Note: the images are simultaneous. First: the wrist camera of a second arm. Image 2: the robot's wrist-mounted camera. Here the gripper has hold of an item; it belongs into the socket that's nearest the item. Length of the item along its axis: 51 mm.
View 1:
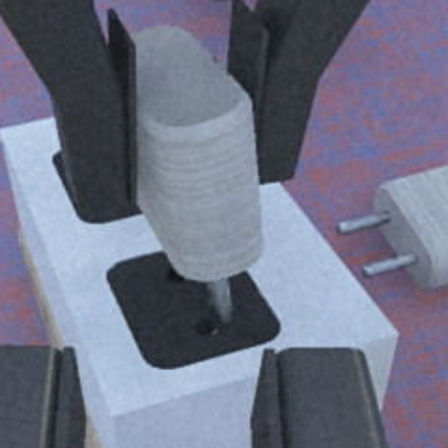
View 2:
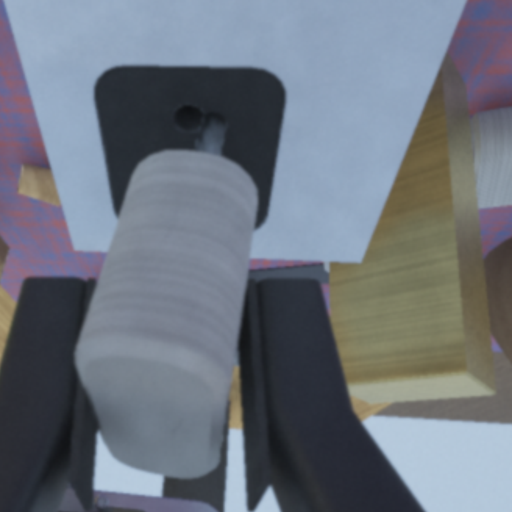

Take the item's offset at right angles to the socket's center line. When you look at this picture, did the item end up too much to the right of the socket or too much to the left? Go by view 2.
right

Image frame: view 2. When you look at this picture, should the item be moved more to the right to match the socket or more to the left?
left

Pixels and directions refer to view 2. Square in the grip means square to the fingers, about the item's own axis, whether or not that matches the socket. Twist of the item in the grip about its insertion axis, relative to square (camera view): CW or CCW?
CCW

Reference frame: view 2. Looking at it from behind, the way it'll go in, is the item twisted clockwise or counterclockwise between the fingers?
counterclockwise

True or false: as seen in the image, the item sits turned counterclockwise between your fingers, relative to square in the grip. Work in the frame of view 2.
True

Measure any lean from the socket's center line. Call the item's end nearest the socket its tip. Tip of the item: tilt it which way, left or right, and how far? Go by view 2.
6° to the left

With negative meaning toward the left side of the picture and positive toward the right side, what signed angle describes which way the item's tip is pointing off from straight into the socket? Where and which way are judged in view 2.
+6°
